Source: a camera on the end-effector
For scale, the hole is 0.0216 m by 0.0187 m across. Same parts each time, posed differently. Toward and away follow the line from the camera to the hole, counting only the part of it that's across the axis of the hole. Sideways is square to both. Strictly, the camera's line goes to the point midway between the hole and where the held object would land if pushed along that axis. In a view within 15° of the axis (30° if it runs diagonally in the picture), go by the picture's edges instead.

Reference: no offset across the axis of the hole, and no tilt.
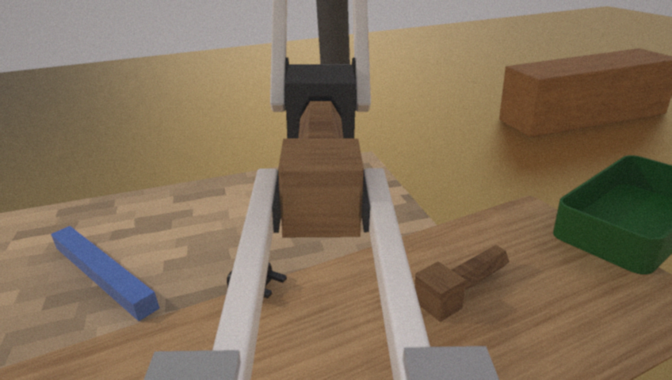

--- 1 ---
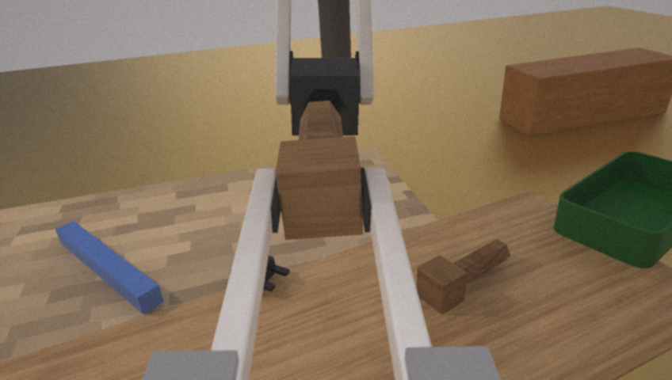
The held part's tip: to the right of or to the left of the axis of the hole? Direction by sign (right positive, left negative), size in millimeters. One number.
-2.5
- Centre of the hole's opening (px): x=325, y=106
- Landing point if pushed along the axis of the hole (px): x=320, y=111

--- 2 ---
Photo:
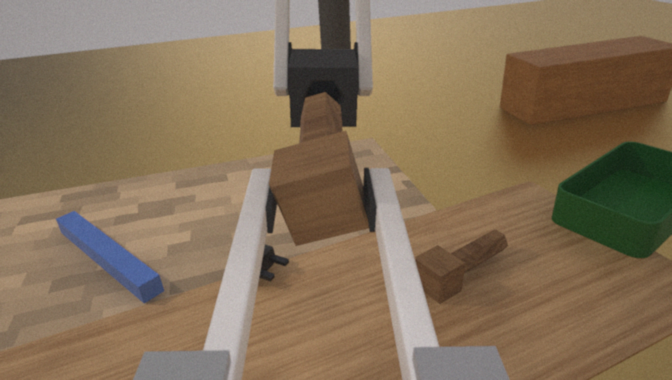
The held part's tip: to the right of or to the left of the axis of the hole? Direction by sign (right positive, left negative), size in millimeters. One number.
-1.6
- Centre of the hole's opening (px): x=323, y=98
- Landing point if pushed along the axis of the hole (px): x=320, y=101

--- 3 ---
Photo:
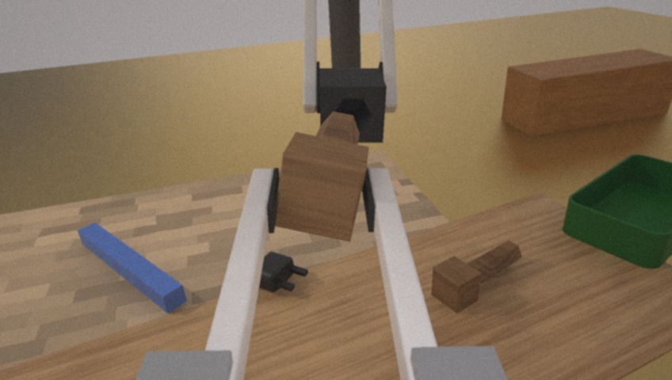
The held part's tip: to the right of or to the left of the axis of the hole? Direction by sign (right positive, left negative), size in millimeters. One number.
-7.8
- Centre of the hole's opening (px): x=352, y=115
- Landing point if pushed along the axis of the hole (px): x=338, y=115

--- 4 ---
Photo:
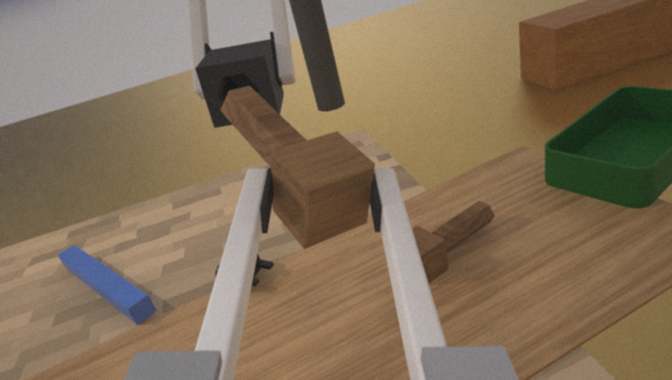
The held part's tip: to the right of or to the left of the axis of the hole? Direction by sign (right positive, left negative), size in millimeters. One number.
+2.7
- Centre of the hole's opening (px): x=238, y=93
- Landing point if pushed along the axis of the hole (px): x=245, y=90

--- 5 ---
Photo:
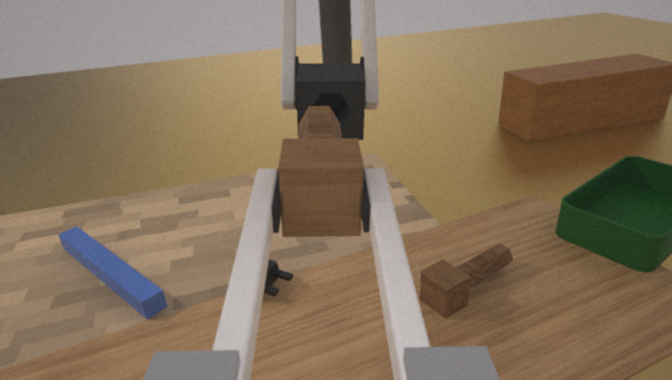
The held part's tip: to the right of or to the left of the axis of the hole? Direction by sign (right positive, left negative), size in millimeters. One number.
-6.4
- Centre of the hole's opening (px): x=330, y=111
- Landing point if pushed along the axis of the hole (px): x=319, y=115

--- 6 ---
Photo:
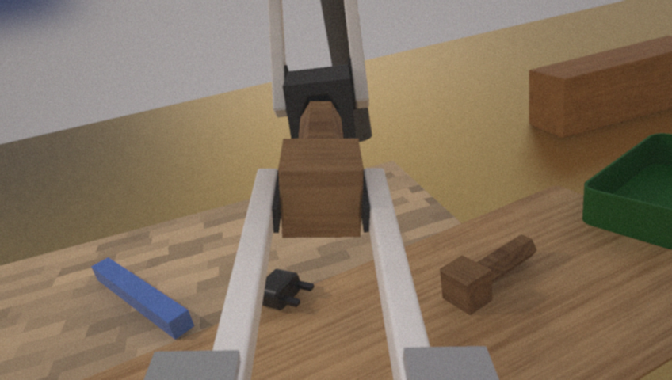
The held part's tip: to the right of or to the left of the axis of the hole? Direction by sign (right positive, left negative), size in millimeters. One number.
+0.5
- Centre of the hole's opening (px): x=320, y=112
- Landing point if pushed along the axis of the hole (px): x=321, y=109
